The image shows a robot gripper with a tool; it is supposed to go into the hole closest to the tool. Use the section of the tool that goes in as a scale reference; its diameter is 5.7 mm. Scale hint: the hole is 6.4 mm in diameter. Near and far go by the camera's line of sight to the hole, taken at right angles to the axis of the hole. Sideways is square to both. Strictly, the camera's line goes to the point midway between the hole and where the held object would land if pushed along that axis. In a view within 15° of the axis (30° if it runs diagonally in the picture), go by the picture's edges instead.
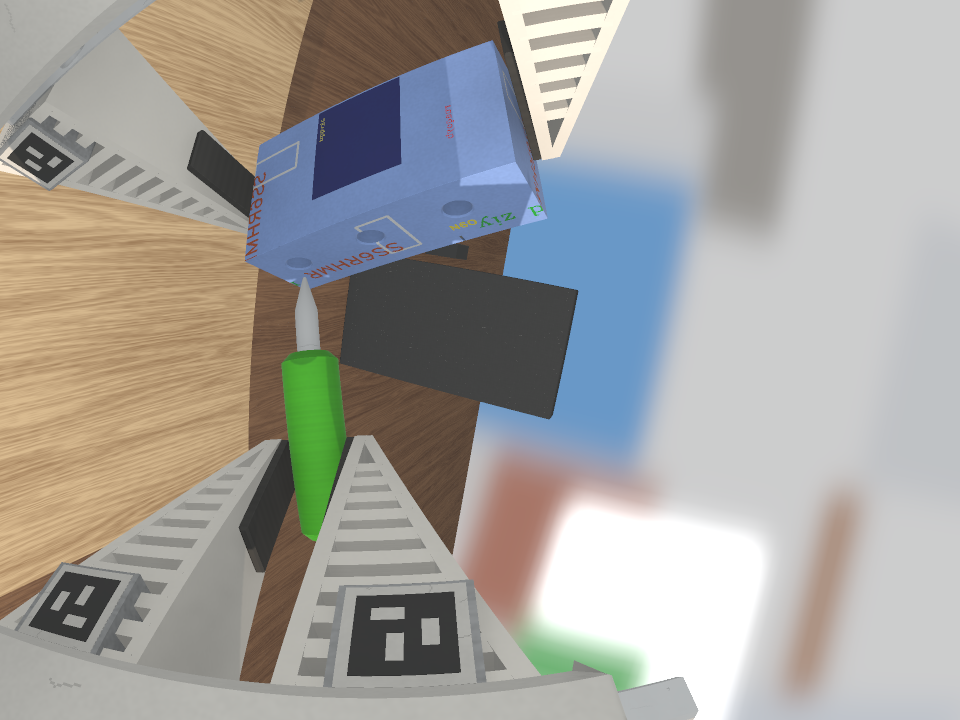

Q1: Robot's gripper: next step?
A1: Swing the tool's rear end 4° left and 6° closer to the camera, pivoting on its tip. Move the tool 1.5 mm left and 1.0 mm closer to the camera. Then guide it straight in.

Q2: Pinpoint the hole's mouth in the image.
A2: [298, 263]

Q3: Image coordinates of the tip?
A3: [304, 277]

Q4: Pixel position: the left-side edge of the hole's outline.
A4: [286, 263]

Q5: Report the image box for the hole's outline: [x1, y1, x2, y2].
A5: [286, 258, 311, 269]

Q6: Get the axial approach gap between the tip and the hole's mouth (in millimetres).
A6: 3.3 mm

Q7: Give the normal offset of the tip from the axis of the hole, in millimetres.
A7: 1.8 mm
